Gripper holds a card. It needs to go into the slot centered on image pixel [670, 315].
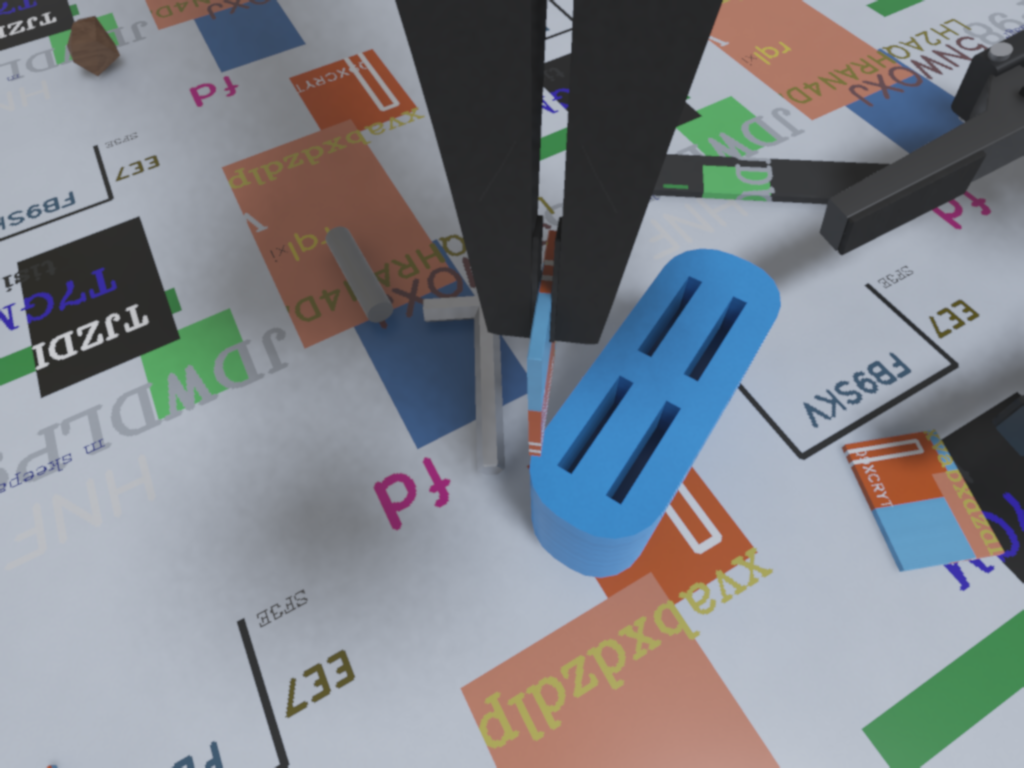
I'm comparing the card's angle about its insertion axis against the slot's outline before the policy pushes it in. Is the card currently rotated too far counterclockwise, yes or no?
Yes.
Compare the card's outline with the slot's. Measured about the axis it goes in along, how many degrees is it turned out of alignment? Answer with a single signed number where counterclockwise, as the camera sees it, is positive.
+26 degrees
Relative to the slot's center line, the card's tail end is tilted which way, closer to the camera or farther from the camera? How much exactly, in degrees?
1° farther
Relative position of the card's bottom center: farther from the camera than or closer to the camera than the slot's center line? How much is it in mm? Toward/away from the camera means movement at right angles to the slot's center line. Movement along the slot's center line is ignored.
35.0 mm closer
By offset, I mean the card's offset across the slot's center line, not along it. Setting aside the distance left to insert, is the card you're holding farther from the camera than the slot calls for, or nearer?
Nearer
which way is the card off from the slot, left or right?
left
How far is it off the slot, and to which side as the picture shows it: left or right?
22.6 mm to the left
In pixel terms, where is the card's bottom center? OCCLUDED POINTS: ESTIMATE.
(543, 398)
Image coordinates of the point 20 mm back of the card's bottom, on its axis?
(544, 337)
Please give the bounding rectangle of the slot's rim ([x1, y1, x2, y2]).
[637, 275, 702, 357]
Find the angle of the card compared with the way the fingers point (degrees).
10
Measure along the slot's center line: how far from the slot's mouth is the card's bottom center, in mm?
13.8 mm
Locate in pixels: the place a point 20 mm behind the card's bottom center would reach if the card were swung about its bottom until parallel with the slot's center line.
(543, 338)
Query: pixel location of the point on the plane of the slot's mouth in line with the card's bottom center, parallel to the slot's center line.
(543, 430)
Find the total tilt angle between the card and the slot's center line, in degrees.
1
